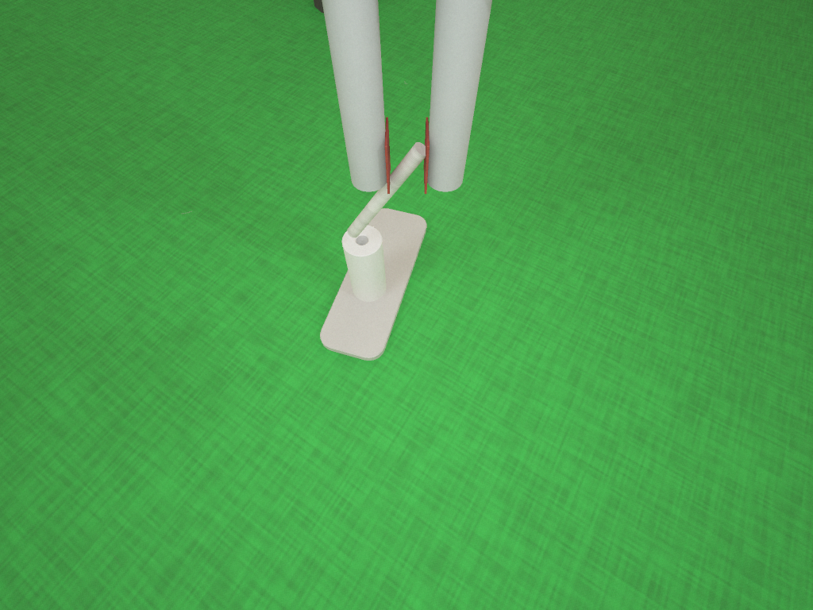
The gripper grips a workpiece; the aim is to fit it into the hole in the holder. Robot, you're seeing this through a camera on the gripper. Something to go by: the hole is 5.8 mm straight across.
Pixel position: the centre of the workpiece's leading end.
(352, 232)
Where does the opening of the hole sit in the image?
(362, 239)
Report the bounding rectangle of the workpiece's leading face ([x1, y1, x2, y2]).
[347, 227, 358, 237]
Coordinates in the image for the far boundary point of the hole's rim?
(361, 234)
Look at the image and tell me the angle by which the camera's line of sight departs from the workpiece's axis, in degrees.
41
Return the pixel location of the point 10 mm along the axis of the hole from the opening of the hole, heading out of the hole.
(359, 225)
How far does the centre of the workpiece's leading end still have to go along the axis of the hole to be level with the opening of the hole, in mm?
9 mm
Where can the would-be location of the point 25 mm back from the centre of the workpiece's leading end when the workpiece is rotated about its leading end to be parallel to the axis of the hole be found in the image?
(345, 190)
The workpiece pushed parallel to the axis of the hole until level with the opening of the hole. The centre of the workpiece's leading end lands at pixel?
(355, 244)
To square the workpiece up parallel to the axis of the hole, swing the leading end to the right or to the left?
right
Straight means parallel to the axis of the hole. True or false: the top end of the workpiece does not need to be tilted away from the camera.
False
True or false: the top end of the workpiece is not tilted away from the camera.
True
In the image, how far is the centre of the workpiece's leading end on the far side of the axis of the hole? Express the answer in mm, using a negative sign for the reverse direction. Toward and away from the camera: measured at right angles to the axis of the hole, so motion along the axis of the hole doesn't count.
-2
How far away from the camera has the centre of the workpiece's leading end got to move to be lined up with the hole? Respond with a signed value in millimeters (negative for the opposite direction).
2
